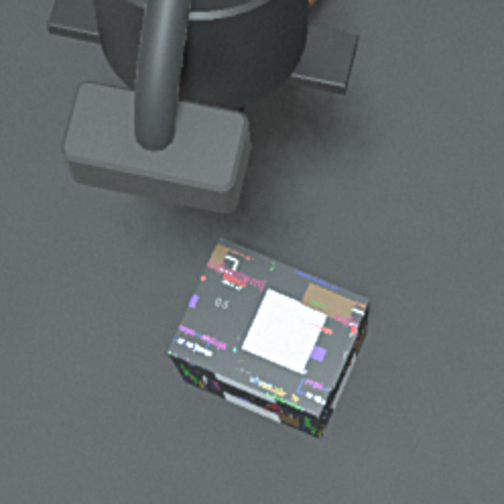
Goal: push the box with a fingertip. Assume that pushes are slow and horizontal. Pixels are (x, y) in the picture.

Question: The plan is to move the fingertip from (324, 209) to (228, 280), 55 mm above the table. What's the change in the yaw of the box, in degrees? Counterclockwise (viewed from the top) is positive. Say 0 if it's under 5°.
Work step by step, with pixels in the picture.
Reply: In the picture, it goes mostly left.
The center of mass is at (272, 342). Projected to the push's height, it's at (271, 335).
The push's line passes above the center of mass.
Pushing left, above the center of mass, turns it counterclockwise.
Answer: 18
